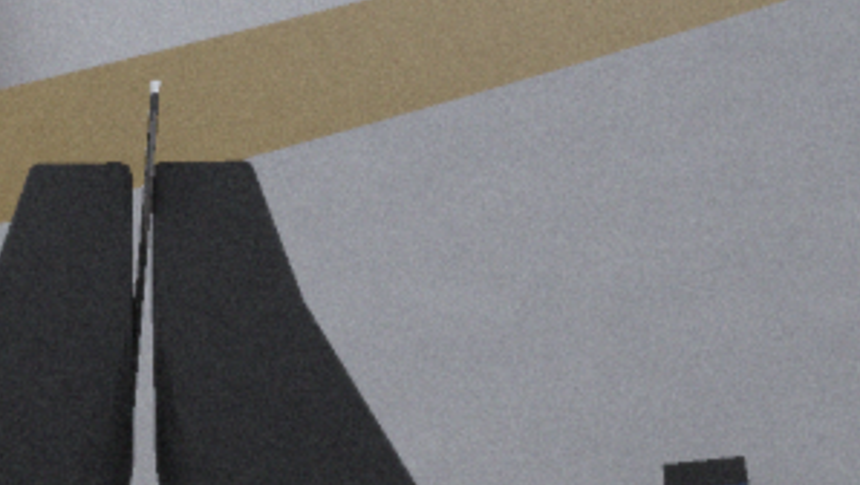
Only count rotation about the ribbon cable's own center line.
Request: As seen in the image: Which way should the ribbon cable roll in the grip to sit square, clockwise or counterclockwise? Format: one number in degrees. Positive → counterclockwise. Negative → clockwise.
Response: 5
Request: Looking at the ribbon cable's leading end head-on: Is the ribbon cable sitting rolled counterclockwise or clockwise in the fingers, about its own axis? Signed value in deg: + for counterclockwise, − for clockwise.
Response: 5
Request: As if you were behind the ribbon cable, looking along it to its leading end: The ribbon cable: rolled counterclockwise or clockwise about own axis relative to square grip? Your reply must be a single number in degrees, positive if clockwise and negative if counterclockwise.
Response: 5
